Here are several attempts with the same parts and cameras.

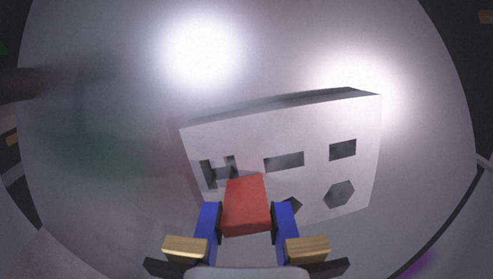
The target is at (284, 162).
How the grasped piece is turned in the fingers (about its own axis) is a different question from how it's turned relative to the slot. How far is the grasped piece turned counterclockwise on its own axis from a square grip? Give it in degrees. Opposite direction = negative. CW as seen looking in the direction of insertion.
13
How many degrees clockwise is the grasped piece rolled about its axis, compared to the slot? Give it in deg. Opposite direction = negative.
-2
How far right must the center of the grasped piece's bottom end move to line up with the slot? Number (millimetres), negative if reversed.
33
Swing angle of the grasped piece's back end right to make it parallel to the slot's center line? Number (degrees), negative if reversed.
-1
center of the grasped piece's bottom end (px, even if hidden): (245, 181)
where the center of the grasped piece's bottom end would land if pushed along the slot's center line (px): (245, 179)
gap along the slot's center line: 2 mm

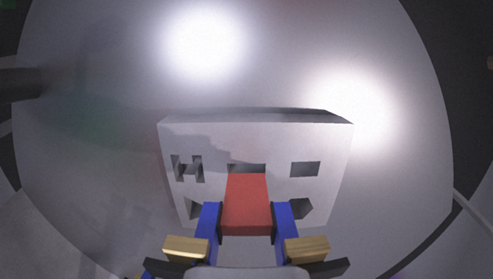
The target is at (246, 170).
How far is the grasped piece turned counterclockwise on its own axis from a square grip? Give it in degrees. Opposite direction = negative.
0
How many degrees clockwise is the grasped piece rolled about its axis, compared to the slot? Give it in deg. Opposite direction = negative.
0
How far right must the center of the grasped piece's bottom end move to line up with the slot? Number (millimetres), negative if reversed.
0
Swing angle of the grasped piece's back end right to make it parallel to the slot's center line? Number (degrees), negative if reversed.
0
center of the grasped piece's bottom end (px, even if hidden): (246, 178)
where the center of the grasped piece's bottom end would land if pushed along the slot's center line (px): (246, 170)
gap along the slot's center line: 11 mm

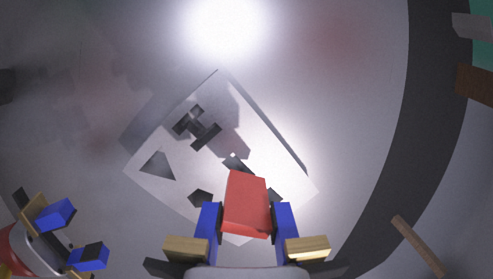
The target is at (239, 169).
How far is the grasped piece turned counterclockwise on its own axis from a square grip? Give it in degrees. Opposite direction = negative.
-17
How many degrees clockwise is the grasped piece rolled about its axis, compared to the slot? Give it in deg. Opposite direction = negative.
-33
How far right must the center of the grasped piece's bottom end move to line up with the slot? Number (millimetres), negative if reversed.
-3
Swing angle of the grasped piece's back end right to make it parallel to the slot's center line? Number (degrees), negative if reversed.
10
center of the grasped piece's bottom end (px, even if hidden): (246, 178)
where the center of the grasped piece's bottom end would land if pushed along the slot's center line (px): (242, 166)
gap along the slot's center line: 18 mm

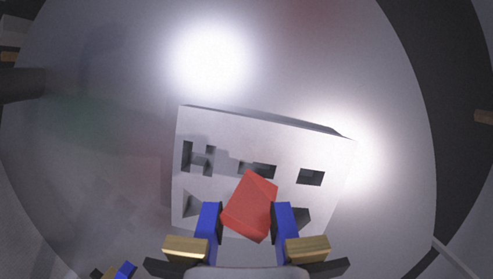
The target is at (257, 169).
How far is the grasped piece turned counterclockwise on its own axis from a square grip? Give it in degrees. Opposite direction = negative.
-28
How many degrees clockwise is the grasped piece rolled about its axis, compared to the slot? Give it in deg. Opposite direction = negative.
17
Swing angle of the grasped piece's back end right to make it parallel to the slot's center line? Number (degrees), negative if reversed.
18
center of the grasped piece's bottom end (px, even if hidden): (260, 181)
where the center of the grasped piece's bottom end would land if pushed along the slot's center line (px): (258, 174)
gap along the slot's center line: 14 mm

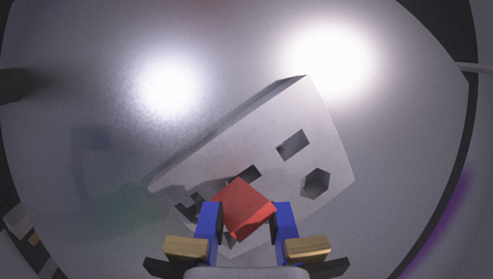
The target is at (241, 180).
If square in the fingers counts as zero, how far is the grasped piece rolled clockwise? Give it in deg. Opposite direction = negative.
-35
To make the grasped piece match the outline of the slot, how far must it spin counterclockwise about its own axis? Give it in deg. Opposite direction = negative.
2
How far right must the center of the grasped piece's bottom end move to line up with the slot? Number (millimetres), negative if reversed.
13
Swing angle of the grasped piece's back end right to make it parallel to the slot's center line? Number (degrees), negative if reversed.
-15
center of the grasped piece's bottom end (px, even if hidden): (228, 191)
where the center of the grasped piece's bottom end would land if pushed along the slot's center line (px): (227, 186)
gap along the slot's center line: 7 mm

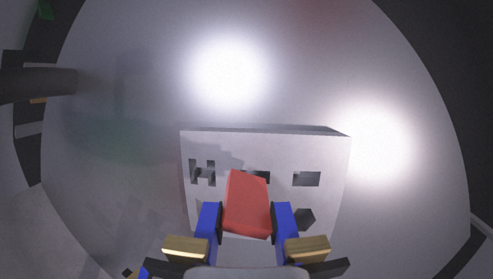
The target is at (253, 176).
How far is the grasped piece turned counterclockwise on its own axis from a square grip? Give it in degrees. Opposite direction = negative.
-21
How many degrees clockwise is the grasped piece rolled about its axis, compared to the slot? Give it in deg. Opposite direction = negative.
21
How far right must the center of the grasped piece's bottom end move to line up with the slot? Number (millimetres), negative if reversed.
5
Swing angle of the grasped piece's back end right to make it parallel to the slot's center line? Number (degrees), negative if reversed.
-10
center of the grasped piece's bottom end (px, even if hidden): (246, 178)
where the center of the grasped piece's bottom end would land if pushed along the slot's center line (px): (250, 166)
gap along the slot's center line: 28 mm

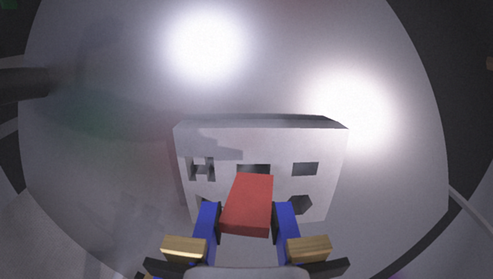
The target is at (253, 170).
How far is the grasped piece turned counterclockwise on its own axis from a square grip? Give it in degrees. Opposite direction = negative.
0
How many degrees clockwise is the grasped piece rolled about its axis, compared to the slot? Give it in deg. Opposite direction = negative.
0
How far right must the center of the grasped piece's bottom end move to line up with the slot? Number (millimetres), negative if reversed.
-1
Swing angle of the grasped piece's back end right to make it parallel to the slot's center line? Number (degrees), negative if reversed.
9
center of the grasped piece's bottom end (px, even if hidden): (255, 178)
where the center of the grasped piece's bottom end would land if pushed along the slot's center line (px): (254, 160)
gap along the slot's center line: 28 mm

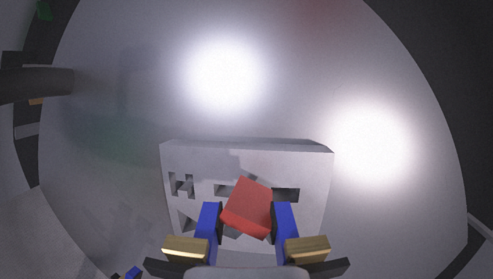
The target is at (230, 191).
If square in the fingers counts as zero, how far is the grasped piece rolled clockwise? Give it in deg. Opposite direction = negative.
26
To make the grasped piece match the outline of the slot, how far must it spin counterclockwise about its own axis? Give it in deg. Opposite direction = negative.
25
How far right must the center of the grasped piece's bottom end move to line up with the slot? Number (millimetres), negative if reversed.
-18
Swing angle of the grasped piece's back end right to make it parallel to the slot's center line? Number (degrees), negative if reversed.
1
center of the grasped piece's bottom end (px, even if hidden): (254, 186)
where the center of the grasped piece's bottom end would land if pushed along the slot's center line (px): (255, 178)
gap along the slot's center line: 17 mm
